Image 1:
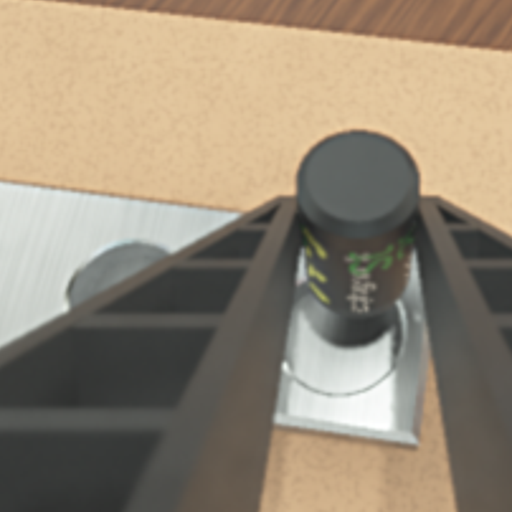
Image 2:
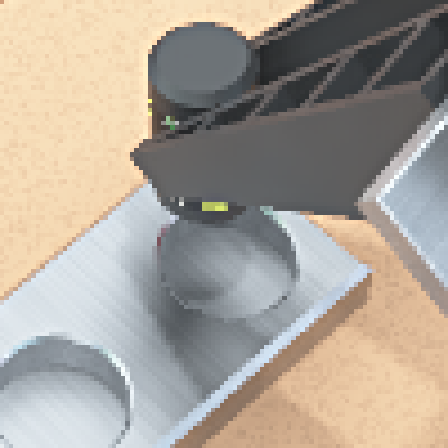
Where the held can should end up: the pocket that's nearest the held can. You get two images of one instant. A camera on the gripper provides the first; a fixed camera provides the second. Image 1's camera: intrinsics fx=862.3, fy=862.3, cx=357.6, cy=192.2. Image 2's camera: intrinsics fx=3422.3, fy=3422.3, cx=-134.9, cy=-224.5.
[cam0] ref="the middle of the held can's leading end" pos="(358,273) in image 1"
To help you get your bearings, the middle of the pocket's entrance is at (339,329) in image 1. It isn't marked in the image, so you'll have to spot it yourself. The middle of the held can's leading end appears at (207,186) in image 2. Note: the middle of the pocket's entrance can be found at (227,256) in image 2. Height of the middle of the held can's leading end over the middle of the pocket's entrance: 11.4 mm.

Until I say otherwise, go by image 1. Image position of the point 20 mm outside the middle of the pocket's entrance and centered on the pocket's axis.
(334,301)
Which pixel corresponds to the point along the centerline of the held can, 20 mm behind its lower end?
(358,226)
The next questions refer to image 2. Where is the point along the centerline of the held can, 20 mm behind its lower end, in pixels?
(205,119)
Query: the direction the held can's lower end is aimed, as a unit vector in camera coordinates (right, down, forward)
[0.09, 0.71, 0.69]
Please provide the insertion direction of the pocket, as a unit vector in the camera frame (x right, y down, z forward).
[0.02, 0.65, 0.76]
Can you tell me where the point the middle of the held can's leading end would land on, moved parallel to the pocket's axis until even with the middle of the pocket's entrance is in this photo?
(204,219)
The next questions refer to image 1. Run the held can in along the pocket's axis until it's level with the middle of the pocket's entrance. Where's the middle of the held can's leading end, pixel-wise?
(359,289)
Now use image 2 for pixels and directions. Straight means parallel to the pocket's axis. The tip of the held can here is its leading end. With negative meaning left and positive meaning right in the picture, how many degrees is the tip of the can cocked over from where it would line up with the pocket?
5°
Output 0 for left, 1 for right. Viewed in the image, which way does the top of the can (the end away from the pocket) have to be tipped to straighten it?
1
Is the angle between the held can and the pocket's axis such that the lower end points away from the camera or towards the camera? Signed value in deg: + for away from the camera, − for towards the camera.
-5
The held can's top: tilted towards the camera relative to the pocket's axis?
No
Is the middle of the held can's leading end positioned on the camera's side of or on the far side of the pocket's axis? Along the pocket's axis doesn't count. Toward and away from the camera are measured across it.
Far side
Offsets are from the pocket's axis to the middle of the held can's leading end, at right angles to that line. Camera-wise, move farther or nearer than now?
Nearer
